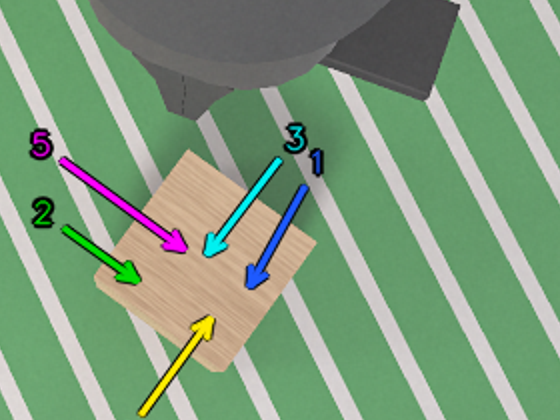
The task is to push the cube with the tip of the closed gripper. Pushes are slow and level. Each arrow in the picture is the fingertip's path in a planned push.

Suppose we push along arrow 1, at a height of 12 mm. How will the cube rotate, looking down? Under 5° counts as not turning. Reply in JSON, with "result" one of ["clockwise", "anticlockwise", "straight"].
{"result": "clockwise"}

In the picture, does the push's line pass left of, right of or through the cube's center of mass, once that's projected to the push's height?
Right of it

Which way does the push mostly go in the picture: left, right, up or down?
down

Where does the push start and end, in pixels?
From (304, 187) to (250, 285)
